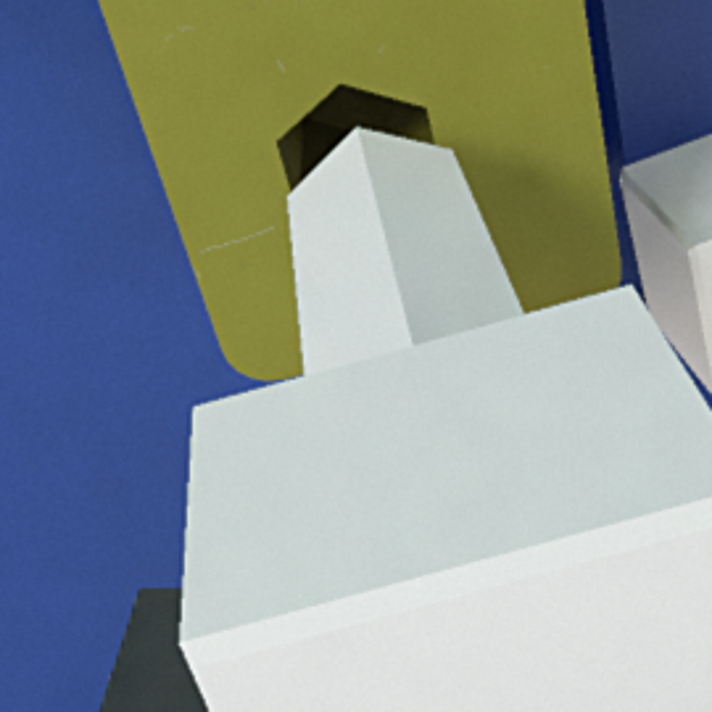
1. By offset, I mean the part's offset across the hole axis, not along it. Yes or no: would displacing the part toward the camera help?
No
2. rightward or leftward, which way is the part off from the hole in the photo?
rightward
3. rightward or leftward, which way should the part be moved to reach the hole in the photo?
leftward
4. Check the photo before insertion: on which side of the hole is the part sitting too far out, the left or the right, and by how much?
The right, 2.0 mm
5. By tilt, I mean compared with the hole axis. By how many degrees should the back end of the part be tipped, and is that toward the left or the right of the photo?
4°, toward the left.
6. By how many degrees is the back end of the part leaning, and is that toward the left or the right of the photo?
4°, toward the right.
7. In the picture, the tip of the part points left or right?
left
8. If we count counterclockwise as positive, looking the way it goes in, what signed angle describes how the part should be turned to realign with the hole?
-2°
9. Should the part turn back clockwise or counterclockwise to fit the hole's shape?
clockwise
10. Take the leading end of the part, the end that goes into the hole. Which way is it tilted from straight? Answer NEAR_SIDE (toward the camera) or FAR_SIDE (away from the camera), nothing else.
FAR_SIDE
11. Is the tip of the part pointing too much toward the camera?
No
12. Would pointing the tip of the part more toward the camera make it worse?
No
